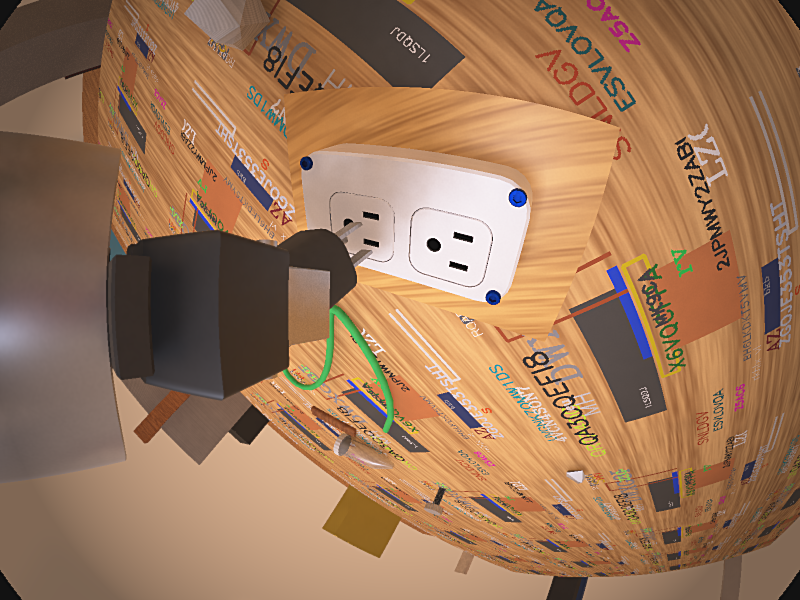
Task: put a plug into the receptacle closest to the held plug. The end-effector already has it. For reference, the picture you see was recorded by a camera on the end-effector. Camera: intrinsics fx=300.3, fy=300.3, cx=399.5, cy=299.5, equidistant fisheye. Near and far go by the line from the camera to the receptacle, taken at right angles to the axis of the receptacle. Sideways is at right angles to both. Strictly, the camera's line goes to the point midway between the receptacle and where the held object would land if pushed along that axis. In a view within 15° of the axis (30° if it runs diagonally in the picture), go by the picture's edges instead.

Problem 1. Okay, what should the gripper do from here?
Tilt the plug's rear end 9.7 deg toward the viewer, pivoting on its tip. Roll it 19.1 deg clockwise, as seen from its rear end. Move the plug 1.8 mm toward the top of the picture and 2.6 mm toward the viewer. Then guide it straight in.
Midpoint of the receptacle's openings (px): [360, 227]
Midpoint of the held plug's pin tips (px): [353, 237]
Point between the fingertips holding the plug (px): [275, 302]
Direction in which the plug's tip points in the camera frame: [0.55, -0.59, 0.59]
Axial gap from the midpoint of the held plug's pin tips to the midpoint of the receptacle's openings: 4.5 mm
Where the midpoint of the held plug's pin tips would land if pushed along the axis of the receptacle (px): [359, 233]
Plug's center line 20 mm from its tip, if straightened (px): [325, 260]
